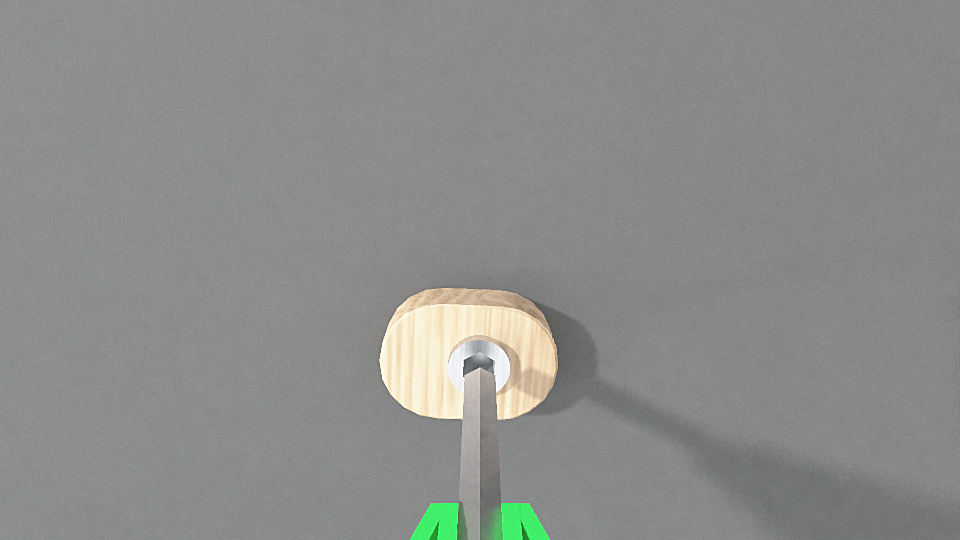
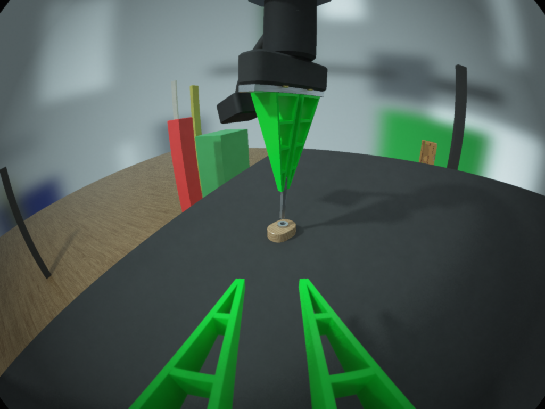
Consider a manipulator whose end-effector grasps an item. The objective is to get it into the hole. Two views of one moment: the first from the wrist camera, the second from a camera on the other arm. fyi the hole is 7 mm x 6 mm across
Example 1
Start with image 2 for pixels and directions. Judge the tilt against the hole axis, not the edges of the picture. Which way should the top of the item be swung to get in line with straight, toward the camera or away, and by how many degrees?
Away from the camera, 3°
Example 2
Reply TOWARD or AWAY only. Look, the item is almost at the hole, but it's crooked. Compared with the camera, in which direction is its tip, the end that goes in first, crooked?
AWAY
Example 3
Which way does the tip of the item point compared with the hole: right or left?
Left
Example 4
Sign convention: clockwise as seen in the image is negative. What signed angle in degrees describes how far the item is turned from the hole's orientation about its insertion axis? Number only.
3
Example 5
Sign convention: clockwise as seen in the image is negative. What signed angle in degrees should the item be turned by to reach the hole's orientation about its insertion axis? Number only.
-3
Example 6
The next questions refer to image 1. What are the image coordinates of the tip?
(479, 381)
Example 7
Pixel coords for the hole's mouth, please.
(479, 369)
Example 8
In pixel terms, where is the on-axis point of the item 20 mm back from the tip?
(479, 451)
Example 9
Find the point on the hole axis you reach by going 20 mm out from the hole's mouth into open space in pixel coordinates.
(481, 422)
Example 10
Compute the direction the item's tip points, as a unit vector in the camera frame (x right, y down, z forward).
[0.00, -0.34, 0.94]
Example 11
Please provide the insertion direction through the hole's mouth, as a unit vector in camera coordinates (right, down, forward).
[-0.02, -0.28, 0.96]
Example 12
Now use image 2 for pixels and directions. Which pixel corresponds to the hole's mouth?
(282, 223)
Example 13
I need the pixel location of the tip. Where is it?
(282, 217)
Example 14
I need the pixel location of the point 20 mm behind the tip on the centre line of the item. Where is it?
(283, 201)
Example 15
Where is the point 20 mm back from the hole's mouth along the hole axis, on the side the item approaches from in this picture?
(282, 207)
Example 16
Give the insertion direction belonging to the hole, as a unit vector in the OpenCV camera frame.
[0.02, 0.90, 0.44]
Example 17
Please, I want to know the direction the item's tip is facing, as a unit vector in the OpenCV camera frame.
[-0.02, 0.87, 0.49]
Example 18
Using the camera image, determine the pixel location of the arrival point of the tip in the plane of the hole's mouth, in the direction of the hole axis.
(282, 223)
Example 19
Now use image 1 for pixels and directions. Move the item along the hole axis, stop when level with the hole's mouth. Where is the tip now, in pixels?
(479, 364)
